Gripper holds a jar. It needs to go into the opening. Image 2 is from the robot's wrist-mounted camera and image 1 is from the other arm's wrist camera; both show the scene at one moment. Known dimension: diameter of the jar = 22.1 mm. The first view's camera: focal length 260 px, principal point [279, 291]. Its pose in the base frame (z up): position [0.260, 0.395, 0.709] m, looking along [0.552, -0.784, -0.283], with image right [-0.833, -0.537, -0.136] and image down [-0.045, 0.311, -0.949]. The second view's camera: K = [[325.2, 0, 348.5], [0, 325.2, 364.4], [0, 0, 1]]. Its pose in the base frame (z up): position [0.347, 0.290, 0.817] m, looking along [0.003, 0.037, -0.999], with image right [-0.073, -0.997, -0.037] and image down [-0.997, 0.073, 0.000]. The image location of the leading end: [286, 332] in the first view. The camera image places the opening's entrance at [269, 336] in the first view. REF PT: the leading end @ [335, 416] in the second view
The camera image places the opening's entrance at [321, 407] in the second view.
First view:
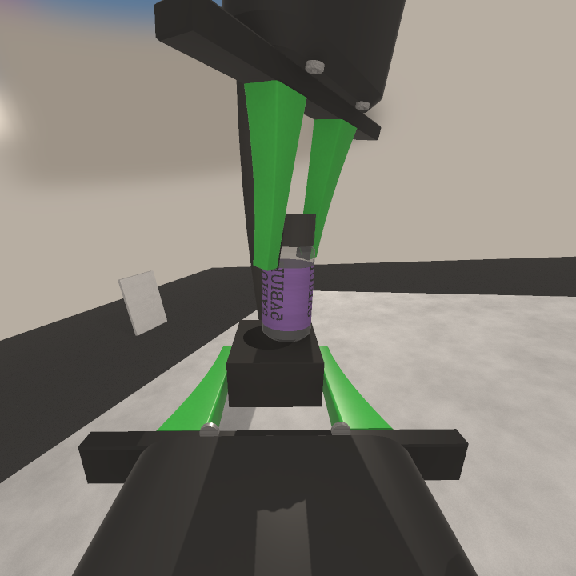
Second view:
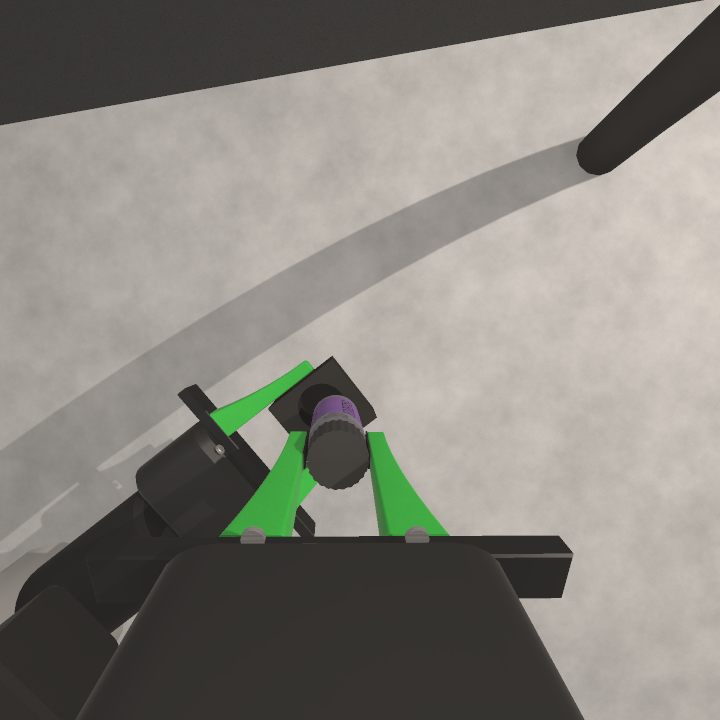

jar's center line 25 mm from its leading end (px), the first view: [287, 280]
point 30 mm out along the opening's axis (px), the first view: [268, 271]
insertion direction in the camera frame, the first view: [0.00, 0.95, 0.31]
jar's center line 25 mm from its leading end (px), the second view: [336, 432]
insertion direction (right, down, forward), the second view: [-0.03, -0.12, 0.99]
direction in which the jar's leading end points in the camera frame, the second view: [-0.06, -0.13, 0.99]
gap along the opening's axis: 0 mm
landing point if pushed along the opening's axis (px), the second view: [335, 415]
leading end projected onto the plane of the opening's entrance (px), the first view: [286, 333]
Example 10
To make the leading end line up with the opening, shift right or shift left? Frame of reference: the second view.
left
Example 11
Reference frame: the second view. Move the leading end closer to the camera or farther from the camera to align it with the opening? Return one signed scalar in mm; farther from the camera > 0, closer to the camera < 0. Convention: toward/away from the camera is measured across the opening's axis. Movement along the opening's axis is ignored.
-4
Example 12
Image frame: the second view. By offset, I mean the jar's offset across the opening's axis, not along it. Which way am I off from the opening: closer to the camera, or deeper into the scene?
Deeper into the scene.
